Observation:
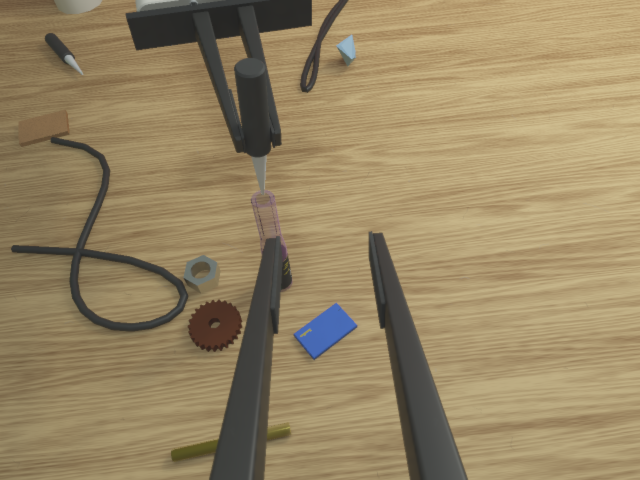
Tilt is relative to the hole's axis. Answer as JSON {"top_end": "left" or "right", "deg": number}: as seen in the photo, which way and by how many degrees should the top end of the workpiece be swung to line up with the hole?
{"top_end": "left", "deg": 3.9}
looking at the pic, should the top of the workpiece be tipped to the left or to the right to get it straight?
left
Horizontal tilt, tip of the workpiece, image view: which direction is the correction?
Right
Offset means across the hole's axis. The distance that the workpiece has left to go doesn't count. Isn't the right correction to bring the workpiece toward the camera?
No
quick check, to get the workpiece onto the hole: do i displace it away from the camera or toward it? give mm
away from the camera, 13.3 mm
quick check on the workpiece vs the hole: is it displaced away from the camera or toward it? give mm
toward the camera, 13.3 mm
